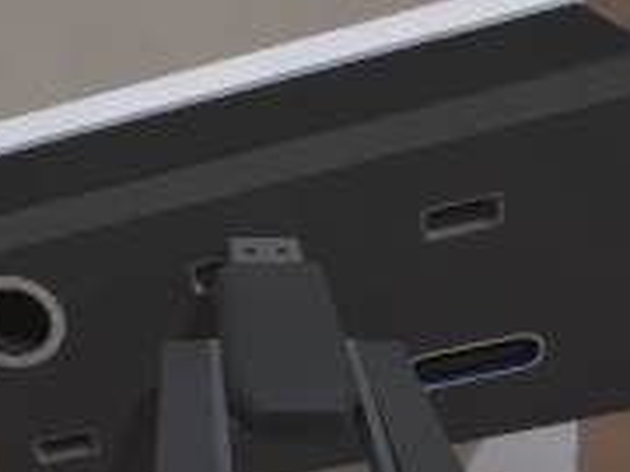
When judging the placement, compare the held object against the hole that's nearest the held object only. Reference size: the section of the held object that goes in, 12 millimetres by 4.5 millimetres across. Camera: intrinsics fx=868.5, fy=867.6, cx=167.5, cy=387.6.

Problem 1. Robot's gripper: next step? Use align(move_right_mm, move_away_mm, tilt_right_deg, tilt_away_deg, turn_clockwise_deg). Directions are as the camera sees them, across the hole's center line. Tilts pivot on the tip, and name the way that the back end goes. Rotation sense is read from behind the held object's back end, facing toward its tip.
align(-6.8, 4.3, 0, 0, -15)
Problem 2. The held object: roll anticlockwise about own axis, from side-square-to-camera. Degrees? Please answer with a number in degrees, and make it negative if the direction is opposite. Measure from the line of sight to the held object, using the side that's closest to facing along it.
-13
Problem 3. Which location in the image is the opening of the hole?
[227, 272]
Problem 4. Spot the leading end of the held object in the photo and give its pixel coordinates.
[262, 247]
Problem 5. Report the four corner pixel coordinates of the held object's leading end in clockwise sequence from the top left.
[229, 236], [297, 236], [295, 259], [228, 259]
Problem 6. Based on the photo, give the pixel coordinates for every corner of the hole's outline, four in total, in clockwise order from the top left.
[190, 267], [259, 251], [265, 276], [197, 292]
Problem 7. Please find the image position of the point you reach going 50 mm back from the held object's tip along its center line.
[296, 421]
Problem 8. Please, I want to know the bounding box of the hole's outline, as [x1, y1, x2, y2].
[190, 251, 265, 292]
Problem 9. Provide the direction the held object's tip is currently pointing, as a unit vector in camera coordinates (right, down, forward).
[0.00, -0.59, 0.81]
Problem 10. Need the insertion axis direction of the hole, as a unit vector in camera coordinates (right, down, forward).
[0.00, -0.59, 0.81]
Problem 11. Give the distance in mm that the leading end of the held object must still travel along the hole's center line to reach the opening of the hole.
1.2 mm
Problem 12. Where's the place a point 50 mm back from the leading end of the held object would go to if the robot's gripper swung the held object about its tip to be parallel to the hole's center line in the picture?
[296, 421]
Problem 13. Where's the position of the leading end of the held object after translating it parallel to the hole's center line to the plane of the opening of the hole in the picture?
[261, 244]
